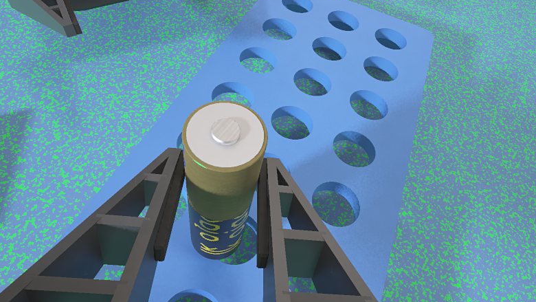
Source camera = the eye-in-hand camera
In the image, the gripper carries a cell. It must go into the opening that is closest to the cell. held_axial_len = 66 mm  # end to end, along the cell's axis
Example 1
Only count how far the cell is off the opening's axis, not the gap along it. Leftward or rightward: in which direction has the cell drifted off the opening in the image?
Leftward
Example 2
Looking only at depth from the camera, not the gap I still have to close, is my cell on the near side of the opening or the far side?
It's on the near side.
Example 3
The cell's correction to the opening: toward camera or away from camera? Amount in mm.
Away from camera, 2 mm.
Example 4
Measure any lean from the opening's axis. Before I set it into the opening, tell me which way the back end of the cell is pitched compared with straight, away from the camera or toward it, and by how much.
Toward the camera by 3.4°
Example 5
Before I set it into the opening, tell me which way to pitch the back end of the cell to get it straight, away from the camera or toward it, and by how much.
Away from the camera by 3.4°
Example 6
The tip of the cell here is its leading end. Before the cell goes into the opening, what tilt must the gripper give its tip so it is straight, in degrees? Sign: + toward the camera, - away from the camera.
+3.4°
